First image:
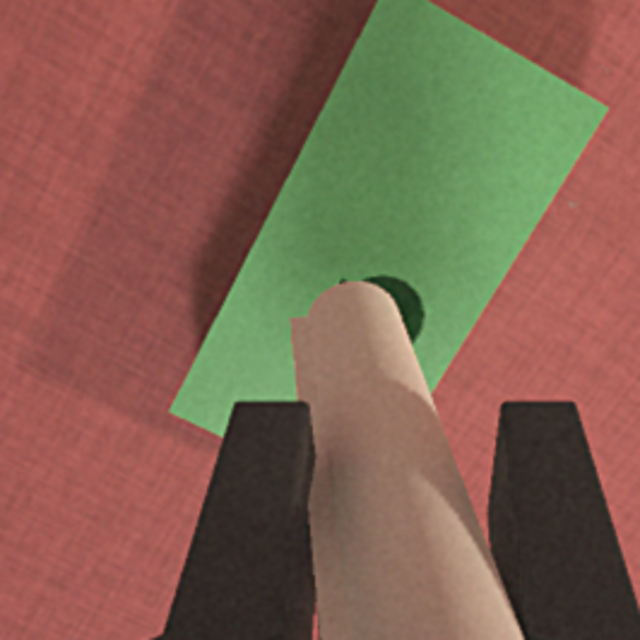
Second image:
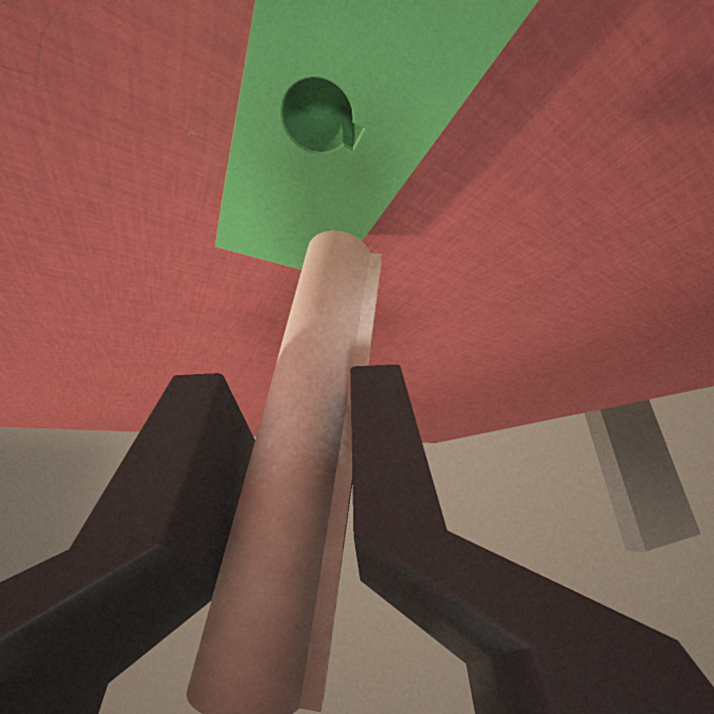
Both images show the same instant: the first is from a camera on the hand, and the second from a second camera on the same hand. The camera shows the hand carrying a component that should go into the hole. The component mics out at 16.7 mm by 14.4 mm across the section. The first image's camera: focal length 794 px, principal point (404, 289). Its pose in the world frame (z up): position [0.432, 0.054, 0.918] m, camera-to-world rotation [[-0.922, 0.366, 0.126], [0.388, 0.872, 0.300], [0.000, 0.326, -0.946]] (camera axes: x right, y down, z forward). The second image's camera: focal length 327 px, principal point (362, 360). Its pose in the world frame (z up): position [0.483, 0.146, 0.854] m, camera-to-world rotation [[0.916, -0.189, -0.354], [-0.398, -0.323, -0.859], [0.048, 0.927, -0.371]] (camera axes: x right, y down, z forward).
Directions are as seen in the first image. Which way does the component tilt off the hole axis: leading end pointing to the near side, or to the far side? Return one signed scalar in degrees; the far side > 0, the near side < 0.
-4
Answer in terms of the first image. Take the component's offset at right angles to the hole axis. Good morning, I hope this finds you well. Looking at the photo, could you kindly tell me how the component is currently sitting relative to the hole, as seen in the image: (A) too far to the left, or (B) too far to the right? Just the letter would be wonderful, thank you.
A
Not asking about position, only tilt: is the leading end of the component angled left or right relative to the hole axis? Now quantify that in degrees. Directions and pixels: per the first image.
10° left
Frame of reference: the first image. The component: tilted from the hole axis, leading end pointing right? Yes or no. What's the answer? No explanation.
no
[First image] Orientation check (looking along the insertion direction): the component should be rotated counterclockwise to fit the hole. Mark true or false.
False
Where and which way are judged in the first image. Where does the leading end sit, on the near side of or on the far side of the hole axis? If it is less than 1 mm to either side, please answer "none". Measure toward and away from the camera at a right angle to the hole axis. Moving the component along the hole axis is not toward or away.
near side
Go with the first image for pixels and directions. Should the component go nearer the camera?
No
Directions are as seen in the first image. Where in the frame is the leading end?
(353, 324)
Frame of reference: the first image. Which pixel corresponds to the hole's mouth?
(381, 315)
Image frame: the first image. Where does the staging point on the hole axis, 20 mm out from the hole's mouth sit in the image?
(378, 357)
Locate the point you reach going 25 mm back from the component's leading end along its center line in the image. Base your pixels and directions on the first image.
(375, 413)
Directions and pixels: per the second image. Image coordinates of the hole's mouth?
(318, 119)
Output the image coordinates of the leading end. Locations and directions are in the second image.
(339, 256)
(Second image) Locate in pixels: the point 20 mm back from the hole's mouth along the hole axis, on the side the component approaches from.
(318, 182)
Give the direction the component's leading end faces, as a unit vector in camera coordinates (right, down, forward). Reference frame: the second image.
[0.13, -0.88, 0.45]
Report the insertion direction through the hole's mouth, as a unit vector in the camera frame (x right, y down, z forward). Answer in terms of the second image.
[-0.05, -0.93, 0.37]
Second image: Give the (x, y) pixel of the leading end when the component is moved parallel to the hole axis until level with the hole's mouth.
(336, 160)
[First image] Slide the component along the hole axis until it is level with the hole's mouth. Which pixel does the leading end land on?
(363, 264)
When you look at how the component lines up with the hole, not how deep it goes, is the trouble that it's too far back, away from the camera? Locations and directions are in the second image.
Yes
